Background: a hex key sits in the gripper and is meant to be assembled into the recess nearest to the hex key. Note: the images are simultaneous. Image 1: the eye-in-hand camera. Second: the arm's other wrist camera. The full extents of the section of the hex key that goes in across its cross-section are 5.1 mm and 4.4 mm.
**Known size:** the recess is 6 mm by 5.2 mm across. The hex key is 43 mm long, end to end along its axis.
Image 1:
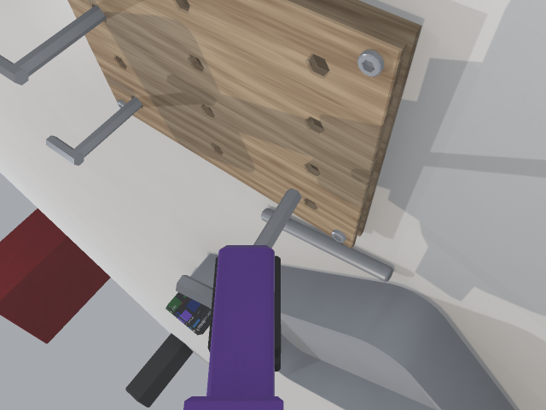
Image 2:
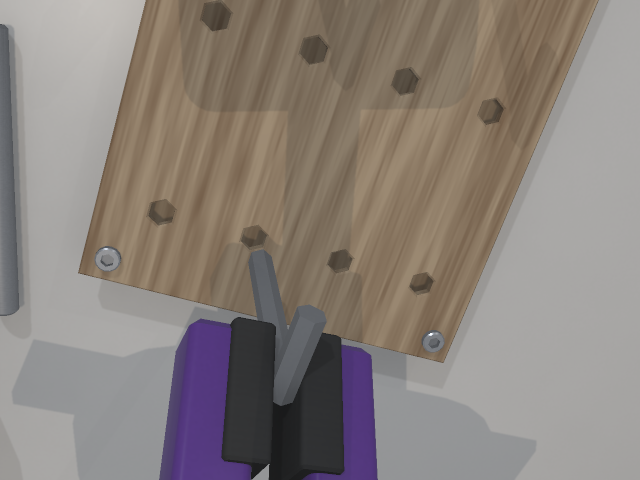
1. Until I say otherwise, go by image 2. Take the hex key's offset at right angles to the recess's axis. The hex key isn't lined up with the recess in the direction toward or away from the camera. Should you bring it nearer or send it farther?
Nearer
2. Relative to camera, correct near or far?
Near
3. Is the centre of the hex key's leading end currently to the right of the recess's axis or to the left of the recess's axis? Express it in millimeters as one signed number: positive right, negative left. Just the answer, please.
1
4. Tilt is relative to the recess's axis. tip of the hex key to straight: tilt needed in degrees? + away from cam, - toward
+10°
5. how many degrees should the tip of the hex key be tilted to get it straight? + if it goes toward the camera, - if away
-10°
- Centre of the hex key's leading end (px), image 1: [294, 193]
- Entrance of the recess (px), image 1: [312, 170]
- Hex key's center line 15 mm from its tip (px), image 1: [271, 231]
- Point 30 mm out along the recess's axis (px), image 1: [253, 241]
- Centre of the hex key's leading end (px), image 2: [259, 258]
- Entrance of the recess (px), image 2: [253, 238]
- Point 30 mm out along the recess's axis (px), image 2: [262, 290]
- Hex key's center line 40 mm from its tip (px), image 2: [283, 382]
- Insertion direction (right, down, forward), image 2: [-0.14, -0.33, 0.93]
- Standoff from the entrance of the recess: 10 mm
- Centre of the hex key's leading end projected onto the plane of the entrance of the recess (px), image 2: [256, 242]
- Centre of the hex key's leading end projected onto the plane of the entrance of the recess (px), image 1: [313, 169]
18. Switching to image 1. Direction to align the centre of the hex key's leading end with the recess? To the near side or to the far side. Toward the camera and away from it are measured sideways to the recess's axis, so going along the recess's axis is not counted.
Far side
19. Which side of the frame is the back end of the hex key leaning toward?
Right
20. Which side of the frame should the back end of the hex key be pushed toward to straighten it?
Left
